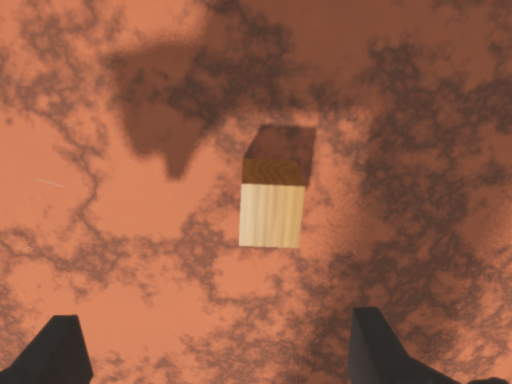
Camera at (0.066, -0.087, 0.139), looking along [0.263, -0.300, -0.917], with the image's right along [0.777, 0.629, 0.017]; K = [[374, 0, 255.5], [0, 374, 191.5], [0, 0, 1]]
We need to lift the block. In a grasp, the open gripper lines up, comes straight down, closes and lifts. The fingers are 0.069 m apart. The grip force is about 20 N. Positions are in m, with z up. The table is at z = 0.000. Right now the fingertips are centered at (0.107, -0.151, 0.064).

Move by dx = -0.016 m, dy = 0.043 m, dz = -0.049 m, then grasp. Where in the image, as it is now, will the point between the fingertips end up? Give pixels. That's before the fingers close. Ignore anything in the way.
(267, 131)

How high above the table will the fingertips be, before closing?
0.015 m

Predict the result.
The fingers miss it, and close on air.
